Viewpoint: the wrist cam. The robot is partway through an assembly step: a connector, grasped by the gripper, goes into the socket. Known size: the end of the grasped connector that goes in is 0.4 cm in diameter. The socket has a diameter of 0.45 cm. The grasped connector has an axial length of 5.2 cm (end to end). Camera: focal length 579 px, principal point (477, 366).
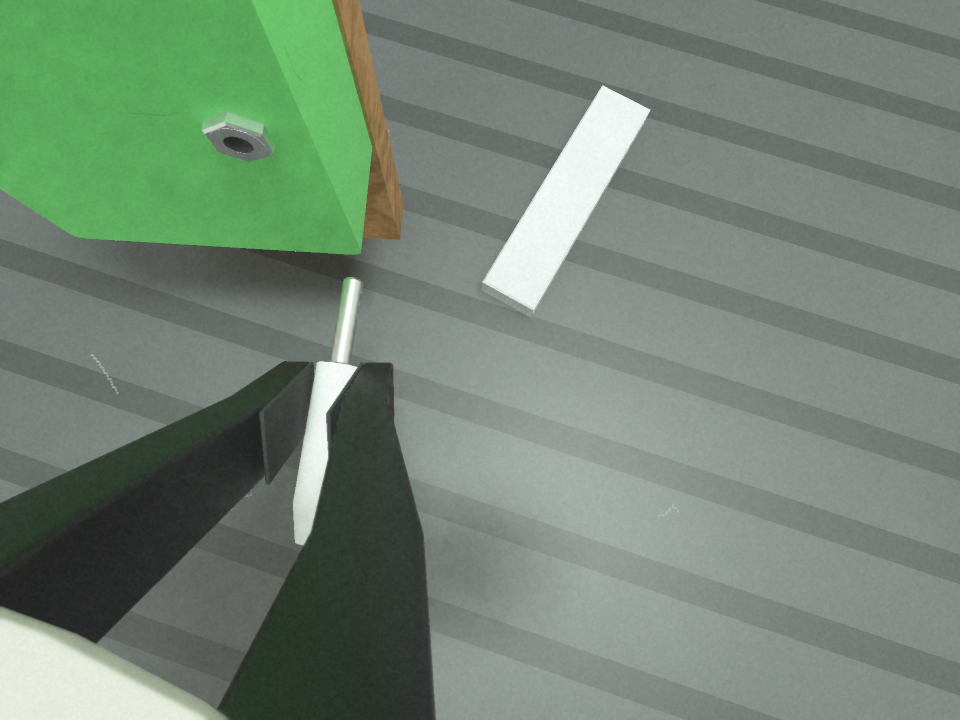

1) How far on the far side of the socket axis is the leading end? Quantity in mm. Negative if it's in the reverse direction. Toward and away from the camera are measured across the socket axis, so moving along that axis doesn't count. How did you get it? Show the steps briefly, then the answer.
Leading end at (353, 279), socket at (238, 144)
Gap along the axis ≈ 10.3 mm
Pushed straight in, it lands at (358, 232)
Its miss has a component of 59.7 px farther from the camera
Scale that way ≈ 2.53 px/mm
Offset = 59.7 / 2.53 = 23.6 mm
So: 23.6
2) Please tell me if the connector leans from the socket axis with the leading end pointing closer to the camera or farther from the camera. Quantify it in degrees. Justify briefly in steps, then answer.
If it were straight, the connector would be seen about 70° from end-on
It's seen about 75° from end-on
Its tail end leans 75 - 70 = 5° farther from the camera, so its leading end points closer to the camera
So: Closer, 5°
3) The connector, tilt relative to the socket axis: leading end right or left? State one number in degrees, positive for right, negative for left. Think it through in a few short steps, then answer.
Leading end at (353, 279)
30 mm back along its center line: (329, 426)
If it were straight, that would be at (337, 426)
The difference has a component of 6.8 px left
At about 5.28 px/mm, that's 6.8 / 5.28 = 1.3 mm
Its tail end leans asin(1.3 / 30) = 2° that way, so its leading end points right
So: 2
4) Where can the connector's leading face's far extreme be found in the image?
(352, 280)
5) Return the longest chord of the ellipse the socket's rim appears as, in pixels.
31 px
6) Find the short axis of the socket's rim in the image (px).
14 px
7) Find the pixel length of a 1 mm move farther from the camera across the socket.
3.4
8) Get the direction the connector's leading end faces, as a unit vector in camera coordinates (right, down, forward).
[0.13, -0.98, 0.14]
